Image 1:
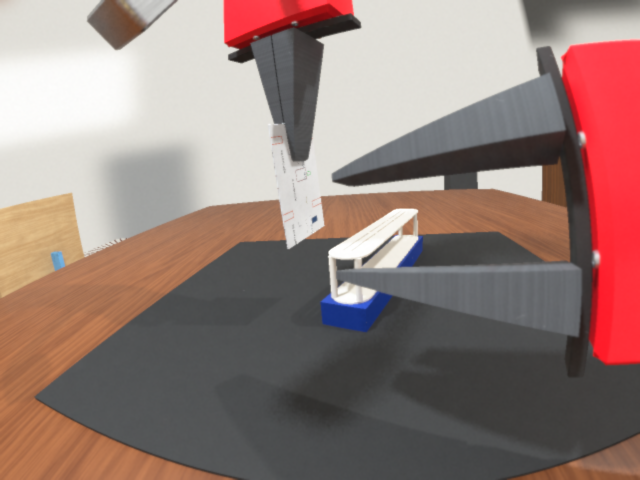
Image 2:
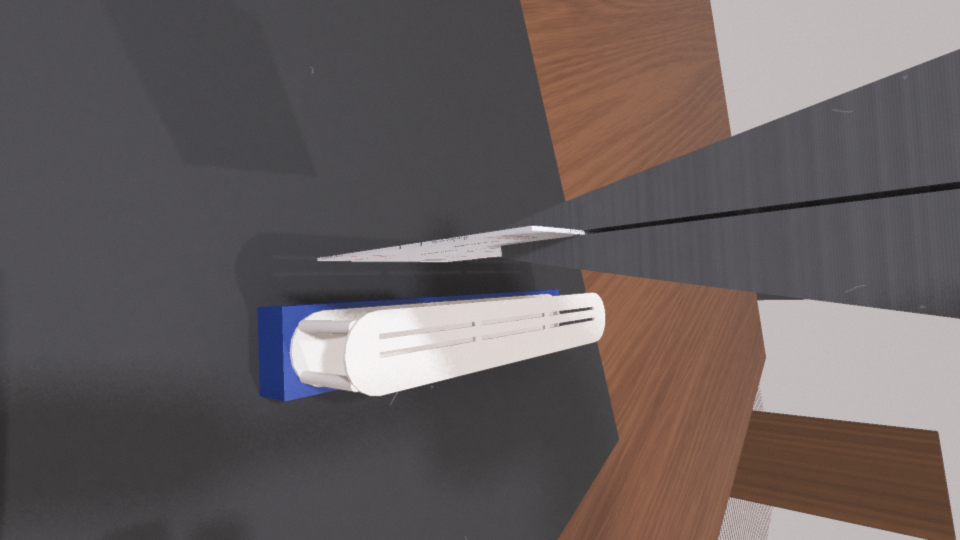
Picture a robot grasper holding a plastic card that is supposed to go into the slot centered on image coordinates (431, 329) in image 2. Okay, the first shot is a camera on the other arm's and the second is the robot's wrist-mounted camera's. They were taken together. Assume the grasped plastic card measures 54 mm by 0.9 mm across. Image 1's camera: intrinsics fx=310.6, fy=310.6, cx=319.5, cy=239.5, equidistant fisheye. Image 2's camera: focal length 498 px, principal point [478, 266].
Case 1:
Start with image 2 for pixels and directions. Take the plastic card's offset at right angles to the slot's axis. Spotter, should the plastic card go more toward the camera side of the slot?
No
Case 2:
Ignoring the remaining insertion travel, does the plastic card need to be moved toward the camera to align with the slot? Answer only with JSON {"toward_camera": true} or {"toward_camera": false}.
{"toward_camera": false}
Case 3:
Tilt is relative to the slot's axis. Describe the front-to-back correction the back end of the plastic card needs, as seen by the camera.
Leaning away from the camera
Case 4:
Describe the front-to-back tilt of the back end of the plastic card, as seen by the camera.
Leaning toward the camera
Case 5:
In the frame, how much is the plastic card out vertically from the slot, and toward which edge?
26.8 mm, toward the top edge
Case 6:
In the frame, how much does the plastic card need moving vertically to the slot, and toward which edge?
26.8 mm, toward the bottom edge
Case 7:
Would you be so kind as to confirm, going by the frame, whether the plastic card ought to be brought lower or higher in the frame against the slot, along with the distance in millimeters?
Lower, 26.8 mm
